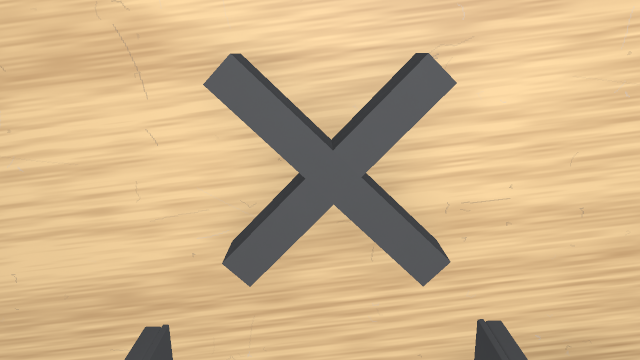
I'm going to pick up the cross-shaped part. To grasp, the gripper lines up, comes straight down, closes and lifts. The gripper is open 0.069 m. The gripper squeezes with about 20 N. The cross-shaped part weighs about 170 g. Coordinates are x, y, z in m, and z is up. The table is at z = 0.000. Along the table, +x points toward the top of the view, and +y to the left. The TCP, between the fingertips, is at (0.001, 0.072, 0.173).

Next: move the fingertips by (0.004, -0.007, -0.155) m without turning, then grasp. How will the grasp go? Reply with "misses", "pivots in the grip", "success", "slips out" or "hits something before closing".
success

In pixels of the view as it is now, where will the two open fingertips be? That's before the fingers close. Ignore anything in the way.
(270, 173) and (396, 171)

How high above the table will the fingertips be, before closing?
0.018 m

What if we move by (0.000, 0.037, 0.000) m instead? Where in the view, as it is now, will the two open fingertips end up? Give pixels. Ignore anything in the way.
(10, 357) and (311, 351)

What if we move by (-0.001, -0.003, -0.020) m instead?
(205, 311) and (459, 307)
